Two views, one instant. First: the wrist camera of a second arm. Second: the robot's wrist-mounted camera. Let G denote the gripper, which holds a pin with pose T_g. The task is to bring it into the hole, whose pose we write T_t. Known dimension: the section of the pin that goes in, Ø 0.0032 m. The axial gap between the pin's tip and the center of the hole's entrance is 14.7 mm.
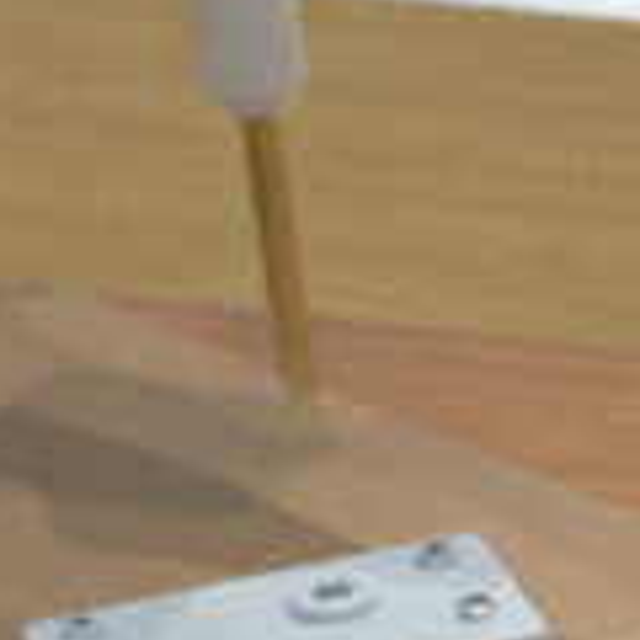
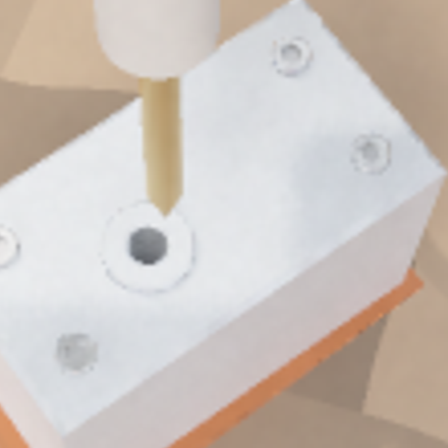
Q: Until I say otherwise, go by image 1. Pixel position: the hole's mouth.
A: (331, 588)

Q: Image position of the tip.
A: (306, 425)

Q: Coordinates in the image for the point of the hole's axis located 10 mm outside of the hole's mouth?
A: (317, 487)

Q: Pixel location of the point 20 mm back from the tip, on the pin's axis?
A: (272, 209)

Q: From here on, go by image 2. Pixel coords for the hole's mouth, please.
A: (148, 244)

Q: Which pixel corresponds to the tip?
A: (165, 214)

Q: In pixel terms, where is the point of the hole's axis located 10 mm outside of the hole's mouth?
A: (147, 204)

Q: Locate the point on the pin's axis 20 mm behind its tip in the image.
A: (160, 100)

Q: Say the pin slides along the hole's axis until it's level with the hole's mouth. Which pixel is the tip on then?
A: (164, 272)

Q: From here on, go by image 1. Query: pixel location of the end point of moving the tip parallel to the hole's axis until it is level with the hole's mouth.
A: (327, 574)

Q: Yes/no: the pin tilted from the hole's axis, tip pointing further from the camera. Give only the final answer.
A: Yes

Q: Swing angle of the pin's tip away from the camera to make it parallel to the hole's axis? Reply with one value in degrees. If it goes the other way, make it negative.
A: -5

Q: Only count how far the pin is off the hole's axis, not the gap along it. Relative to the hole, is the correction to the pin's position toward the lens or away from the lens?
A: Toward the lens
